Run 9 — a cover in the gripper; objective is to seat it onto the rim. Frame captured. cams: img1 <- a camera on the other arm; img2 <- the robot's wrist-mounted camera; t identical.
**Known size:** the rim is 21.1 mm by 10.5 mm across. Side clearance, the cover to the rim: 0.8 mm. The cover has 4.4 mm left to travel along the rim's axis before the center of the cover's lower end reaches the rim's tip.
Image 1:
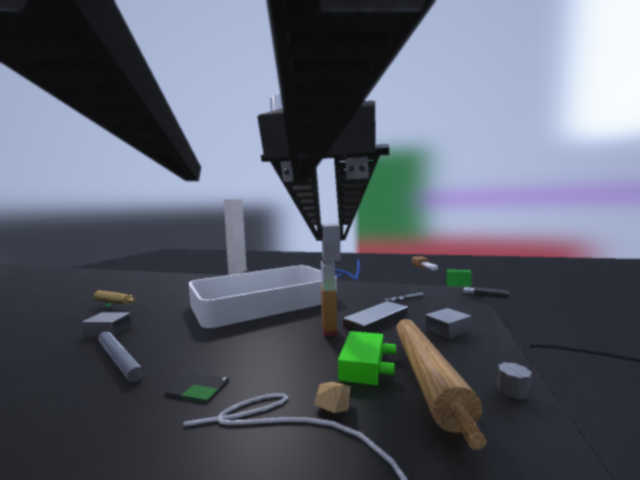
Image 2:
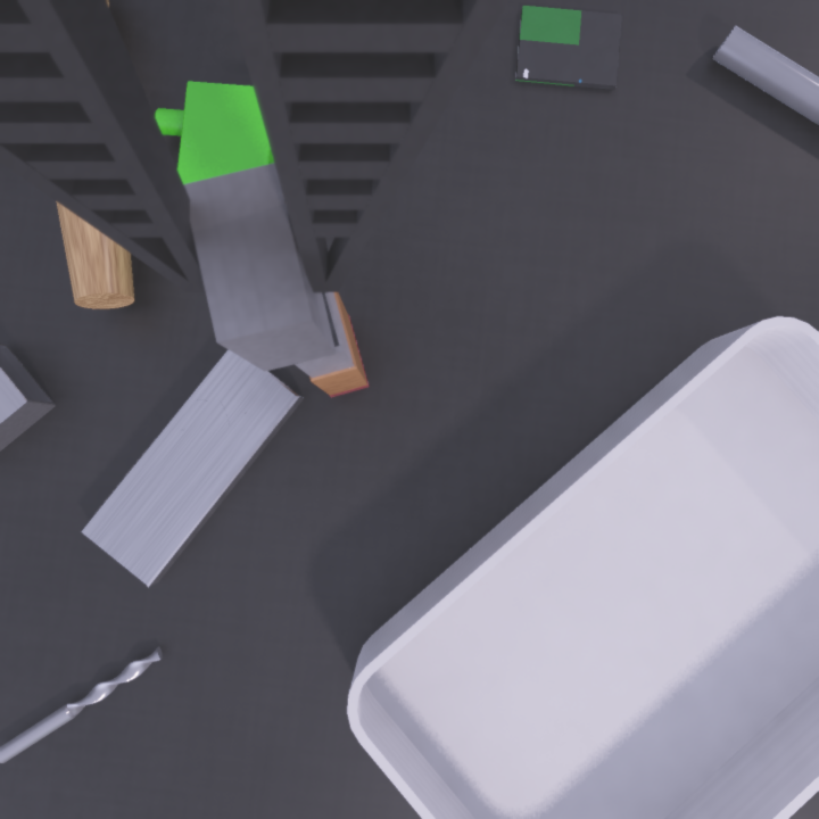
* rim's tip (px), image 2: [306, 309]
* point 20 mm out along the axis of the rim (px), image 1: [327, 240]
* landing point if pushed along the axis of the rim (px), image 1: [331, 262]
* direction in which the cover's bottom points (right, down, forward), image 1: [0.03, 0.99, 0.13]
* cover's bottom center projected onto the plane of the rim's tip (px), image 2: [290, 307]
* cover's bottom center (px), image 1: [330, 258]
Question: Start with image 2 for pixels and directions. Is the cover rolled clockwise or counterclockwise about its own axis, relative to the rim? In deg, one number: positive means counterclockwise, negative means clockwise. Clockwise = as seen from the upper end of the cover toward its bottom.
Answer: -2
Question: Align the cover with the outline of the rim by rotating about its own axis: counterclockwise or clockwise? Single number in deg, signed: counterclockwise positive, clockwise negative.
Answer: 2
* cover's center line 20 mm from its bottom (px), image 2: [262, 272]
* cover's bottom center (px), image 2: [286, 302]
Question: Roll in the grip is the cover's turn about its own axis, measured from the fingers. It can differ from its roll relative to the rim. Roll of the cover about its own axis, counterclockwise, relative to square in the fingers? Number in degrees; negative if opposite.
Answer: 14
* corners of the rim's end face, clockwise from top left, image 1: [320, 260], [331, 260], [335, 264], [323, 265]
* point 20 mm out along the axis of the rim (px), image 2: [287, 282]
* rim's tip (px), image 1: [327, 262]
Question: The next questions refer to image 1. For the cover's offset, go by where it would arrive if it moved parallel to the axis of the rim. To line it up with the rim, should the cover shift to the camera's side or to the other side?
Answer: the other side
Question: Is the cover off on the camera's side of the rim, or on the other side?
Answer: the camera's side
